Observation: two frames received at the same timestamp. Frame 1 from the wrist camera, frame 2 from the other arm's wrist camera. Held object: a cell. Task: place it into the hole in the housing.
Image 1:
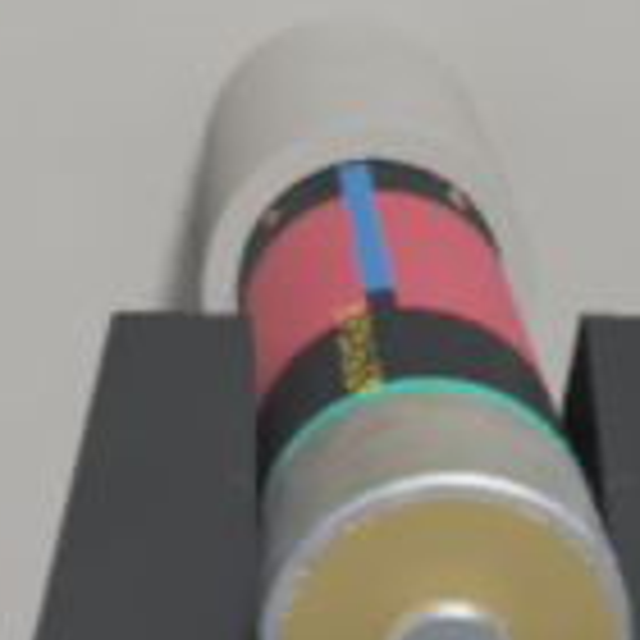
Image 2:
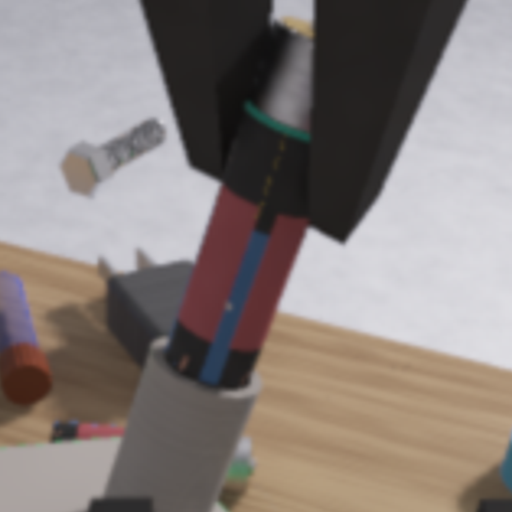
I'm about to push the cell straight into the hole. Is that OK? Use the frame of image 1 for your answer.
Yes. It's lined up and straight, so guide it straight in.
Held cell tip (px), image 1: (370, 288)
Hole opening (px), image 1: (369, 289)
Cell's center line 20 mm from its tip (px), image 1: (394, 403)
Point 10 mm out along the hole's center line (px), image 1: (381, 343)
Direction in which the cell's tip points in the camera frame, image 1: [0.01, -0.36, 0.93]
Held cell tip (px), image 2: (207, 364)
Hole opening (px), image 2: (207, 366)
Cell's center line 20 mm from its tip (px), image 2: (250, 245)
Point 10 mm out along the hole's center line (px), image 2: (227, 308)
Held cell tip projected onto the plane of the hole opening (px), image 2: (207, 365)
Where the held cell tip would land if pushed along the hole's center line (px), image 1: (369, 287)
